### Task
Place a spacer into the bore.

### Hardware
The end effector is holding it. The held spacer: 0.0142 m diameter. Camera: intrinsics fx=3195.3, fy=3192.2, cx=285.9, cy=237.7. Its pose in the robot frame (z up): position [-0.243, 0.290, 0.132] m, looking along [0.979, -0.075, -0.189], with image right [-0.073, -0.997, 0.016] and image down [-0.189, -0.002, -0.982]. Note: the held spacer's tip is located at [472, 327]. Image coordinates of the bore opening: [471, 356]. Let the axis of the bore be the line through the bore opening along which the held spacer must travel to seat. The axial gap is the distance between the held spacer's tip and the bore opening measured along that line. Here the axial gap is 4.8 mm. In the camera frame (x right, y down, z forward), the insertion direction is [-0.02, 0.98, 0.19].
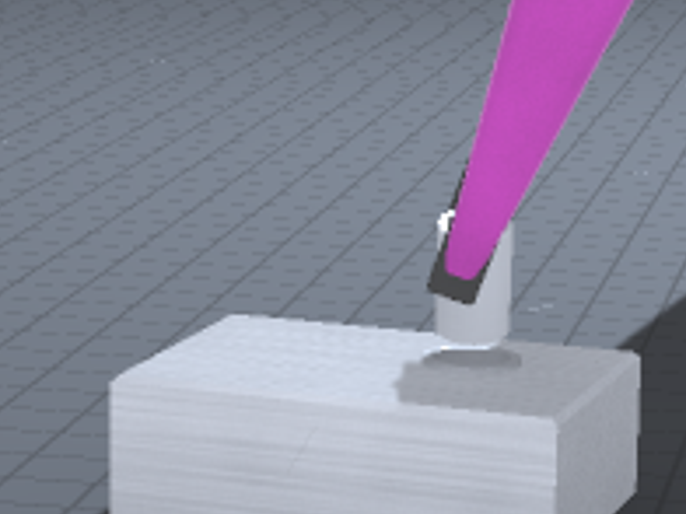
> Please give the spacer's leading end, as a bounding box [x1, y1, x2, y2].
[435, 309, 508, 345]
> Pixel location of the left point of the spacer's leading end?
[435, 326]
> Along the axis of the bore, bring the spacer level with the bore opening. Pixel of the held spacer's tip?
[471, 352]
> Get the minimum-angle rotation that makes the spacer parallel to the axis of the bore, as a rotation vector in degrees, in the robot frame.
[2, 16, 0]
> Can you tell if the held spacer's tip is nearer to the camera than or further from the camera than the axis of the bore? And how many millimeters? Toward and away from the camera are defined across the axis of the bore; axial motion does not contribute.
Hard to tell from this view: probably between 4 mm nearer and 9 mm further. I'd look again from closer, or from another side.
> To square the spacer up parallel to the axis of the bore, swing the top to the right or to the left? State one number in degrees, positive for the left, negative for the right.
0
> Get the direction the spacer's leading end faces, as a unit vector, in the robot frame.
[0.28, -0.03, -0.96]
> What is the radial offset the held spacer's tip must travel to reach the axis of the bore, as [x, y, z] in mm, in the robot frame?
[-4.0, 0.4, 0.0]
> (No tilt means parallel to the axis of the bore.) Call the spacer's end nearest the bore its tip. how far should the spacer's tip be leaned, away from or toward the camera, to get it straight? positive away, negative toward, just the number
-16°
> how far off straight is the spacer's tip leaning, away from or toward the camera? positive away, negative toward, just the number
+16°
